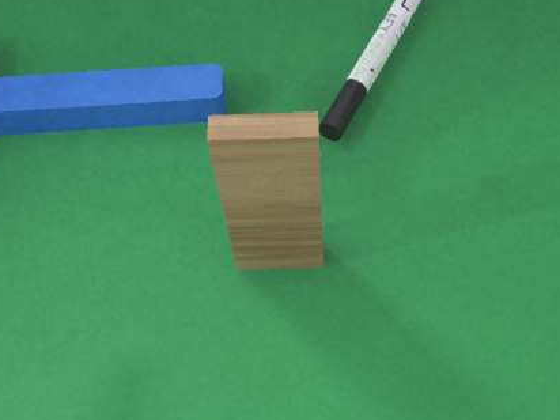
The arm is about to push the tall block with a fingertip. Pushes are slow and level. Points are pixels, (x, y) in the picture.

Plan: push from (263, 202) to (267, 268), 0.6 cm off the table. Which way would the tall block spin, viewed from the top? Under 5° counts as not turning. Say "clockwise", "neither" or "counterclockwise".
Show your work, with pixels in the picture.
In the picture, it goes mostly down.
The center of mass is at (272, 199). Projected to the push's height, it's at (279, 253).
The push's line passes left of the center of mass.
Pushing down, left of the center of mass, turns it counterclockwise.
Answer: counterclockwise
